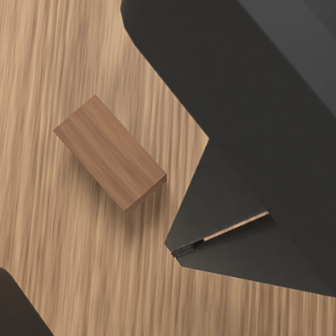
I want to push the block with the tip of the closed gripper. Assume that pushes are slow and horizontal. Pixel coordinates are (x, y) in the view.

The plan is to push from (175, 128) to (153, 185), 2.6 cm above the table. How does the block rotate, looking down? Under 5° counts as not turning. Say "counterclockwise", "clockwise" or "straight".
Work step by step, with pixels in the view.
In the view, it goes mostly down.
The center of mass is at (114, 157).
The push's line passes right of the center of mass.
Pushing down, right of the center of mass, turns it clockwise.
Answer: clockwise
